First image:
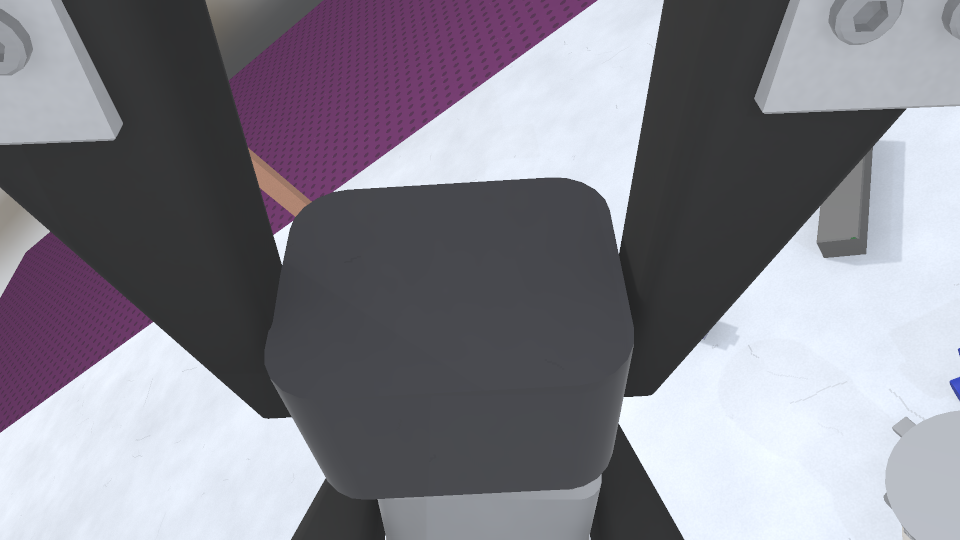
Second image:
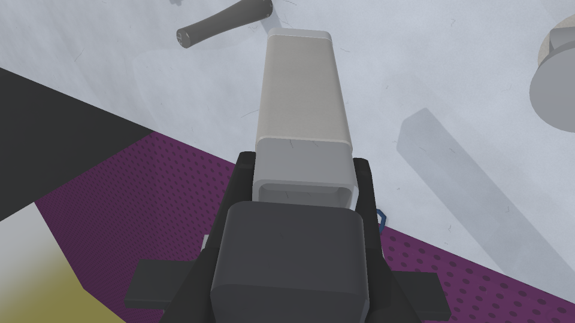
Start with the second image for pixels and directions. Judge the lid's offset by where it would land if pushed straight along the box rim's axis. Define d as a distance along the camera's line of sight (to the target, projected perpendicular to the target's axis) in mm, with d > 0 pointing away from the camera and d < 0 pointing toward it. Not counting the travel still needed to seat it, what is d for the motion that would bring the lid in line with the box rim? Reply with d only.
-0.7

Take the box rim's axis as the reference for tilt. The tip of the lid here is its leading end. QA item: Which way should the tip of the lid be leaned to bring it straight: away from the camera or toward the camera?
The tip should be leaned 6° away from the camera.

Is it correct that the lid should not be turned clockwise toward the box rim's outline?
No

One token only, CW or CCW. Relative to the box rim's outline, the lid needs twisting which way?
CW

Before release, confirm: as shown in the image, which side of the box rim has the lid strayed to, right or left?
Left

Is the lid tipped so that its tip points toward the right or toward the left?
Its tip points toward the right.

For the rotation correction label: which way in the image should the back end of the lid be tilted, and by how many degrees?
Right, 4°

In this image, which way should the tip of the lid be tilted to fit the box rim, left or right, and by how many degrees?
Left, 4 degrees

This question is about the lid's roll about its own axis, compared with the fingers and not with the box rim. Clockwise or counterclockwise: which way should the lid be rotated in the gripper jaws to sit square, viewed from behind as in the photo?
Counterclockwise

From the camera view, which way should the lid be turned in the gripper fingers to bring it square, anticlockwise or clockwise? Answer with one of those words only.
anticlockwise
